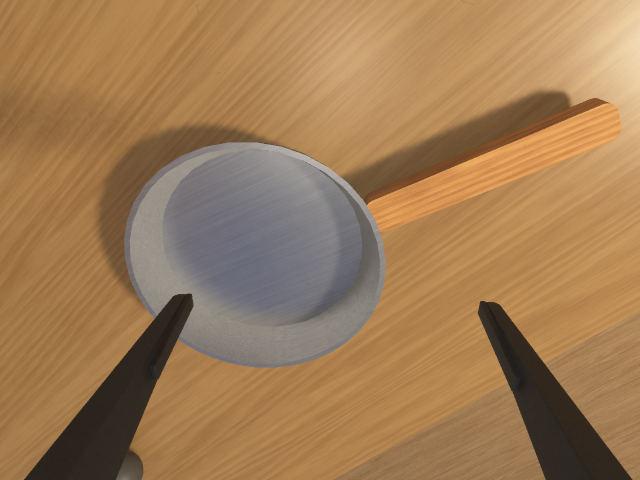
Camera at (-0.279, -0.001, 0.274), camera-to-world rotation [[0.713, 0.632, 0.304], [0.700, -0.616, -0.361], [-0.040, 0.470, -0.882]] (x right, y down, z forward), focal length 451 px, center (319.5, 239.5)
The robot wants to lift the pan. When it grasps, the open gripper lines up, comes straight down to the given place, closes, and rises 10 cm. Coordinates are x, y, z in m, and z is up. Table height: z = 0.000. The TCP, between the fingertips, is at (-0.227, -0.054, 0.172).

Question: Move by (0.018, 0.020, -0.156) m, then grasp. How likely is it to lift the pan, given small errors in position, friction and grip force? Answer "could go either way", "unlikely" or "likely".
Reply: unlikely

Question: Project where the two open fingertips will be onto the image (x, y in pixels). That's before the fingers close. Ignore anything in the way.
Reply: (315, 141) and (452, 143)

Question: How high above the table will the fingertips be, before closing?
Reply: 0.016 m

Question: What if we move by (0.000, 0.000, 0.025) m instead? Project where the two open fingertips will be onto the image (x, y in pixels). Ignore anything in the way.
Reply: (161, 364) and (509, 374)

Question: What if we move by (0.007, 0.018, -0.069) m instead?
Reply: (282, 184) and (479, 188)

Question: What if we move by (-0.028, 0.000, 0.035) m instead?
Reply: (22, 318) and (436, 330)

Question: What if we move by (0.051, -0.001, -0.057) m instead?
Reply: (325, 292) and (513, 297)

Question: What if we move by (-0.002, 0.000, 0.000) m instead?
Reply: (187, 296) and (474, 303)

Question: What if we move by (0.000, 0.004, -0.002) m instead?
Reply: (205, 285) and (489, 292)

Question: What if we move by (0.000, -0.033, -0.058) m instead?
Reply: (186, 262) and (375, 267)
